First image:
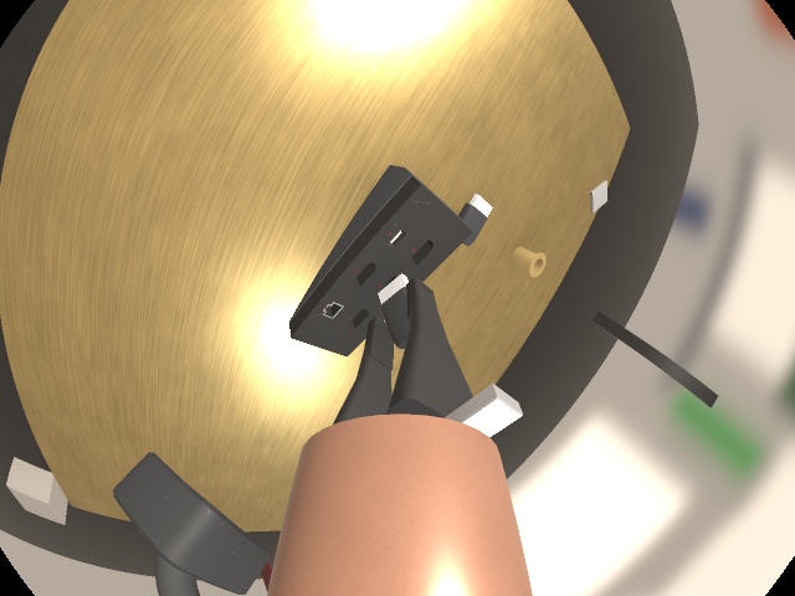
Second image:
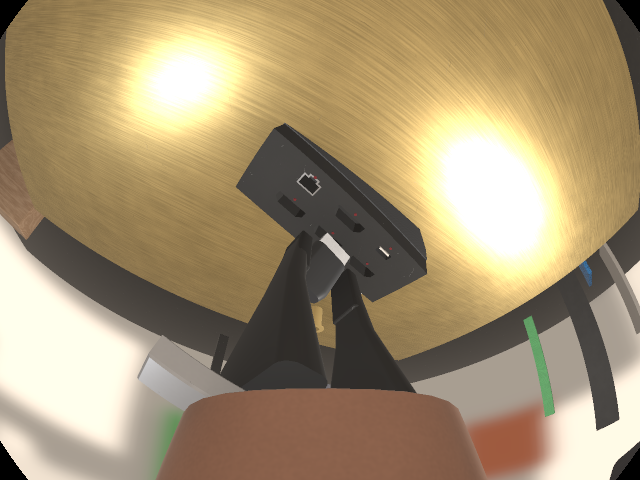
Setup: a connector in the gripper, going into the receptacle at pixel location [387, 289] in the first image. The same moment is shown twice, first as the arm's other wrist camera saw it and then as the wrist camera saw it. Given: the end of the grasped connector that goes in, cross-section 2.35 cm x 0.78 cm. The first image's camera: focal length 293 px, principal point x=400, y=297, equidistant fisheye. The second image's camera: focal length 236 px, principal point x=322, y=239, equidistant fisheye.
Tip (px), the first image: x=392, y=285
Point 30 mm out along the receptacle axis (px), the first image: x=399, y=318
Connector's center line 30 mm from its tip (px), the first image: x=406, y=321
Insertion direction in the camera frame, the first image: [-0.30, -0.65, 0.70]
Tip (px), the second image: x=335, y=246
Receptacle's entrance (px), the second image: x=326, y=238
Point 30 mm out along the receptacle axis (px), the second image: x=314, y=265
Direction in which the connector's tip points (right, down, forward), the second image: [0.48, -0.55, 0.69]
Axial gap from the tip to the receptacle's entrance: 5 mm
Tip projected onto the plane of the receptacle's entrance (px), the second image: x=337, y=242
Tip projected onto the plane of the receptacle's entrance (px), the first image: x=390, y=280
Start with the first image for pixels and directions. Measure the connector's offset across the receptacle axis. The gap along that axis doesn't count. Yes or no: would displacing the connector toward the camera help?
No
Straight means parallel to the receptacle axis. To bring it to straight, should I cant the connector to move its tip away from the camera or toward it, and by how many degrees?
Tip away from the camera, 13°
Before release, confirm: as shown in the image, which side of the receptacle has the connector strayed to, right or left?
Right
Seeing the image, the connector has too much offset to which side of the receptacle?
The right
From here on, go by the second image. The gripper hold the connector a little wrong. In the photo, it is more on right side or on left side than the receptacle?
Right side
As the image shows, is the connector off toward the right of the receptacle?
Yes
